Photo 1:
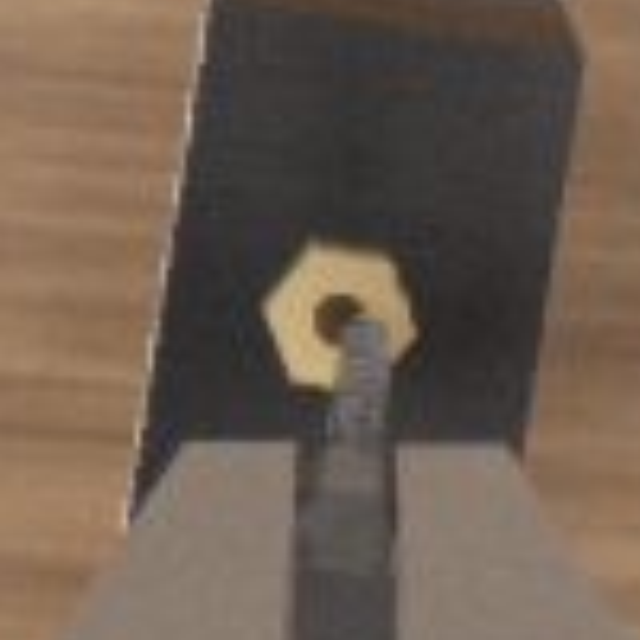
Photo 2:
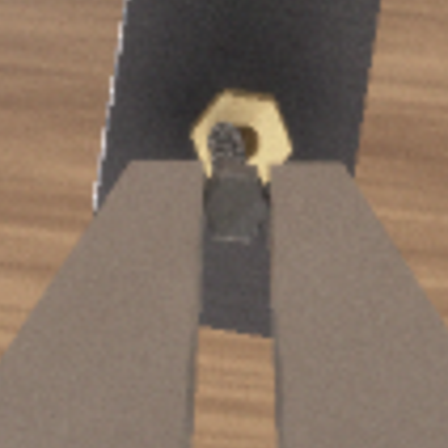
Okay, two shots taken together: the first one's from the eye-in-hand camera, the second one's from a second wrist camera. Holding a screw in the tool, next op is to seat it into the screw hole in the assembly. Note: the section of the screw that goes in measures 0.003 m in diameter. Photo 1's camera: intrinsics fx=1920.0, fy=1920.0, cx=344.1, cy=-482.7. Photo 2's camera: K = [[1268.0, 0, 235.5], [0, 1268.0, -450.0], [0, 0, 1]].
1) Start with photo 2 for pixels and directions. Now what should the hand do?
Swing the screw's back end 4° left and 7° away from the camera, pivoting on its tip. Shift the screw 0.0016 m right and 0.0006 m away from the camera. Then guide it straight in.
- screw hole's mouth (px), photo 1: [340, 321]
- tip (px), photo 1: [366, 337]
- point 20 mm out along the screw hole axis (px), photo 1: [337, 495]
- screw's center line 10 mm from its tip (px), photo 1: [354, 441]
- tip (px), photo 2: [223, 138]
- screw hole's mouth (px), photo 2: [241, 142]
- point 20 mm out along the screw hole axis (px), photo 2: [241, 263]
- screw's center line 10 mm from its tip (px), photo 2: [231, 176]
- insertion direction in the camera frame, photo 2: [0.00, 0.03, 1.00]
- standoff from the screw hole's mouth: 0.0007 m
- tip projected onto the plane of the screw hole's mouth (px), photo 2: [224, 135]
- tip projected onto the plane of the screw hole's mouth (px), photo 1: [366, 332]
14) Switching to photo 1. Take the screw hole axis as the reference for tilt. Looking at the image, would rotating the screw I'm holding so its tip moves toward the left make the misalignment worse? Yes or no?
No
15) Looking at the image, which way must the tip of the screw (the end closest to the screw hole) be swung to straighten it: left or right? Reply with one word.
left
